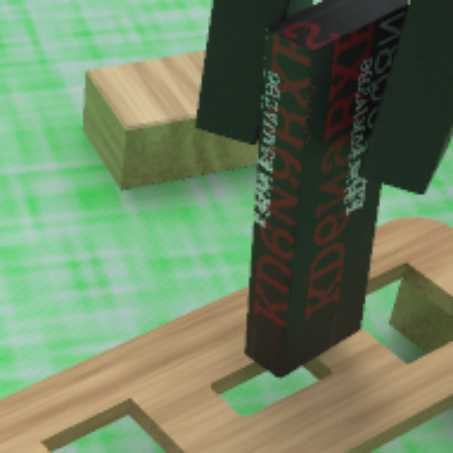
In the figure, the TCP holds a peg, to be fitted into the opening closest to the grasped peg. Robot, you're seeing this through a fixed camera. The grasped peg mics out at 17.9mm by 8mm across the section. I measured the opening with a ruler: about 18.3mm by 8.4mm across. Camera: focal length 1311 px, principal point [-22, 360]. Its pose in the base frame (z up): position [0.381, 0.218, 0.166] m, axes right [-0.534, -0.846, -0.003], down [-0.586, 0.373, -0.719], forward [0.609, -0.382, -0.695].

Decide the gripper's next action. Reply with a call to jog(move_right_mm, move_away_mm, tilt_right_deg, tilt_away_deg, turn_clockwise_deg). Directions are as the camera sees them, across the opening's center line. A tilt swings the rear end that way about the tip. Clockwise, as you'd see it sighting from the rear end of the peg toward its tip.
jog(-3.4, -4.9, 5, 0, 3)
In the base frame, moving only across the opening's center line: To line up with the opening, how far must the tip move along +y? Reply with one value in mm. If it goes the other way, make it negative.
6.0
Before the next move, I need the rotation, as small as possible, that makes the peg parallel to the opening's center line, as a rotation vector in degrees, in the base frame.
[3, -4, 0]
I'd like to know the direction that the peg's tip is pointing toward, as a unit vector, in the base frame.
[-0.07, -0.05, -1.00]
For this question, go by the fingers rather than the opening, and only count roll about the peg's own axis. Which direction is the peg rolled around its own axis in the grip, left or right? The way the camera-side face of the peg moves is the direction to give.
left
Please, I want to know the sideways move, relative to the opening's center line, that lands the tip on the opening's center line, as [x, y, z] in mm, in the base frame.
[-0.5, 6.0, 0.0]
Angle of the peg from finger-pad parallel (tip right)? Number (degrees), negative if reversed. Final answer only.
6.3
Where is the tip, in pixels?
[303, 340]
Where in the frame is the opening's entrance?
[271, 378]
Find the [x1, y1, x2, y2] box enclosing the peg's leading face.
[241, 303, 363, 379]
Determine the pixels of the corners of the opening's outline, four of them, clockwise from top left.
[207, 385], [297, 341], [334, 372], [243, 418]
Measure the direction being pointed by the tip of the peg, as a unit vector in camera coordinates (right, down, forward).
[0.08, 0.74, 0.67]
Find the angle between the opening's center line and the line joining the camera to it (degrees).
46.5
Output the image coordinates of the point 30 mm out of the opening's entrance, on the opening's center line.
[303, 225]
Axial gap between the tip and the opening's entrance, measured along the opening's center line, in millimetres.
4.8 mm
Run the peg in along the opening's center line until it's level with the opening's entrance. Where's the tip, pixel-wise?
[297, 362]
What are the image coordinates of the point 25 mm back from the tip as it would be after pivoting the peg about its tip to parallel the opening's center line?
[333, 210]
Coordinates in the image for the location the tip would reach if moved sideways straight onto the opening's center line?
[275, 356]
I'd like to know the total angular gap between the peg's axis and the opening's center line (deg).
5.1
